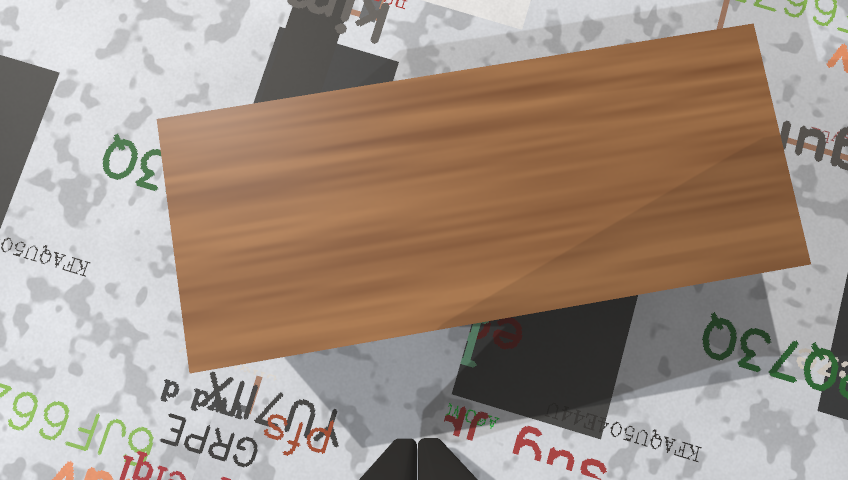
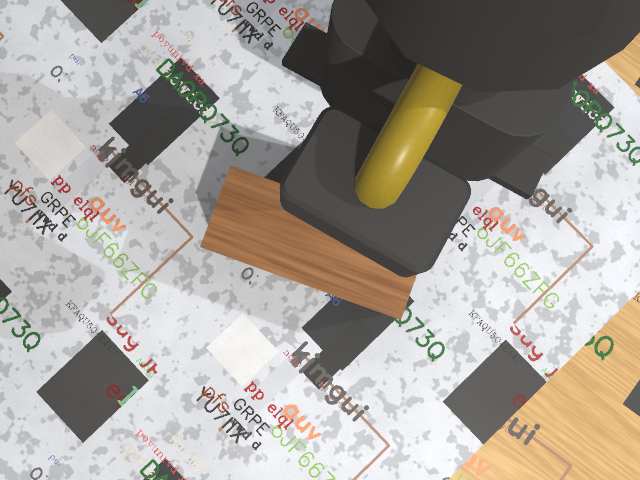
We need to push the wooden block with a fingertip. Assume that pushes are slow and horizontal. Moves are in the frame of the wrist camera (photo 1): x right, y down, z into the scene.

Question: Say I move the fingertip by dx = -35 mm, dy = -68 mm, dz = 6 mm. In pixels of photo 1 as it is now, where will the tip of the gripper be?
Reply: (273, 161)

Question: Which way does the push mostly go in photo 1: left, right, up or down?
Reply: up

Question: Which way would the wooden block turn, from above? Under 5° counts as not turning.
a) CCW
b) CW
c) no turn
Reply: b
